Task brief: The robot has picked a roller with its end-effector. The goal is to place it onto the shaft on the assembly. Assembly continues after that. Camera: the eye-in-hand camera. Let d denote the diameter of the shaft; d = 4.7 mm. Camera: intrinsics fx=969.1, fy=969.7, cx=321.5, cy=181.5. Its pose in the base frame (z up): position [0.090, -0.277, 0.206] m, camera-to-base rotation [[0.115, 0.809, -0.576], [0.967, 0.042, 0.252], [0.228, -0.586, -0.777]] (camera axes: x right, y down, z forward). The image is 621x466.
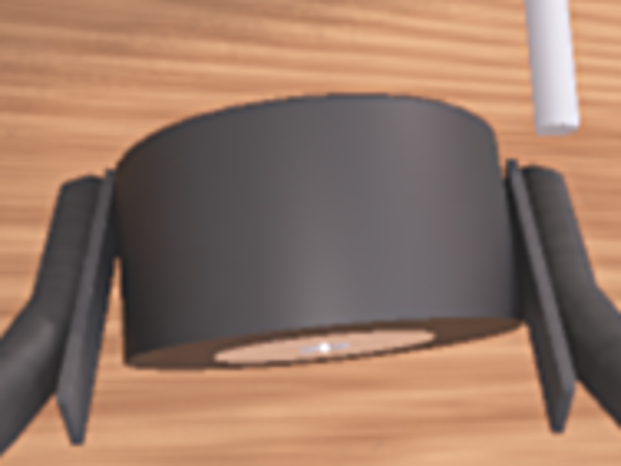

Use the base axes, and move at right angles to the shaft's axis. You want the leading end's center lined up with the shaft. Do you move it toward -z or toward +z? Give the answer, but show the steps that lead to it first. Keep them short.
Move to the right ≈ 28.1 mm, along [0.13, 0.93, 0.35]
Move away from the viewer ≈ 0.4 mm, along [-0.34, 0.37, -0.87]
z: 28.1 × 0.35 + 0.4 × -0.87 = 9.5 mm
Answer: +z
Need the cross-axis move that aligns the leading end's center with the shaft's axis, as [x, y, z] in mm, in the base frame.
[3.6, 26.2, 9.4]
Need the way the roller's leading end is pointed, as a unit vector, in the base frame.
[-0.94, -0.07, 0.34]
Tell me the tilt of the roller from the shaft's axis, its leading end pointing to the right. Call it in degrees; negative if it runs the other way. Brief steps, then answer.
Leading end at x=306, y=157
20 mm back along its center line: x=323, y=333
If it were straight, that would be at x=310, y=334
The difference has a component of 13.0 px to the right
At about 9.16 px/mm, that's 13.0 / 9.16 = 1.4 mm
Its rear end leans asin(1.4 / 20) = 4° that way, so its leading end points to the left
Answer: -4
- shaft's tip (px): x=556, y=129
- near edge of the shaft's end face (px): x=559, y=123
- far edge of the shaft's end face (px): x=554, y=136
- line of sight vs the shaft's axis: 73 deg
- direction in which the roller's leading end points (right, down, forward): [-0.10, -0.96, 0.26]
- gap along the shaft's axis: 1.6 mm
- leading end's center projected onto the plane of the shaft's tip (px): x=306, y=143
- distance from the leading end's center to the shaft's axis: 28.1 mm
